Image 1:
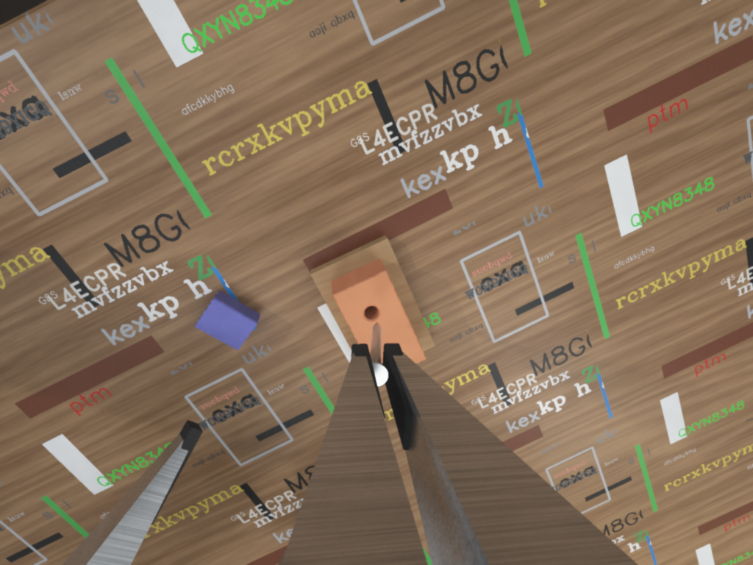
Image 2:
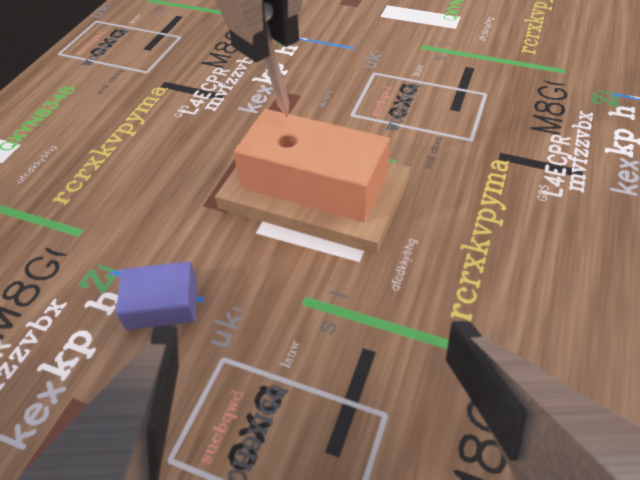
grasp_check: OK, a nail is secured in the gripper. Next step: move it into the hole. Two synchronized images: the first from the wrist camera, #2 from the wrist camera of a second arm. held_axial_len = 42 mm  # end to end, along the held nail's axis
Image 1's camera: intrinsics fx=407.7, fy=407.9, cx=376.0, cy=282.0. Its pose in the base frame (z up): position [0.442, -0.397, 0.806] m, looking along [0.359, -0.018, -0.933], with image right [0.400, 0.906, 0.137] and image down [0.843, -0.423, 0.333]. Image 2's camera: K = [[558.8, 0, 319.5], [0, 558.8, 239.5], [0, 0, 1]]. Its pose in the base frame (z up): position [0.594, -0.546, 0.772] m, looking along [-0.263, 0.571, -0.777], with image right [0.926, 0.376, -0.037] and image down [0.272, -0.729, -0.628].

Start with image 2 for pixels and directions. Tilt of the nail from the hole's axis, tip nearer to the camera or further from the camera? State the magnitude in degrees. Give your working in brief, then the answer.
If it were straight, the nail would be seen about 52° from end-on
It's seen about 47° from end-on
Its rear end leans 52 - 47 = 5° nearer to the camera, so its tip points further from the camera
Answer: further, 5°
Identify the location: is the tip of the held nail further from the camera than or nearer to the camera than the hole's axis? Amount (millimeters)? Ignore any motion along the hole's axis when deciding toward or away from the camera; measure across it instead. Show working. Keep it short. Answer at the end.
Image 2: tip at [287, 116], hole at [287, 139]
Image 1: tip at [377, 322], hole at [371, 313]
Let g be the gap along the axis, d the offset away from image 2's camera, and s the offset to the right in image 2
s ≈ 0.8 mm
In image 2 it looks 8.0 mm out along the axis: 0.76 g + 0.65 d = 8.0
In image 1 it looks 4.5 mm out along the axis: 0.42 g - 0.54 d + 0.73 s = 4.5
Solving: g = 10.0 mm, d = 0.6 mm
Answer: further, 0.6 mm
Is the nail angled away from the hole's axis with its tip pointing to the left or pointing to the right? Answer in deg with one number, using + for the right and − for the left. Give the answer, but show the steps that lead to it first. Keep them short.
Tip at [287, 116]
20 mm back along its center line: [274, 71]
If it were straight, that would be at [282, 66]
The difference has a component of 8.1 px to the left
At about 3.12 px/mm, that's 8.1 / 3.12 = 2.6 mm
Its rear end leans asin(2.6 / 20) = 7° that way, so its tip points to the right
Answer: +7
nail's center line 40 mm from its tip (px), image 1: [374, 372]
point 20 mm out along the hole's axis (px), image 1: [378, 333]
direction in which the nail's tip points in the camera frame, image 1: [0.02, -0.32, 0.95]
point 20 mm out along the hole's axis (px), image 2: [282, 94]
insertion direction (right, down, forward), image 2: [0.04, 0.63, 0.78]
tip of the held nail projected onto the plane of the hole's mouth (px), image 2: [289, 138]
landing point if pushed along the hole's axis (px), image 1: [374, 313]
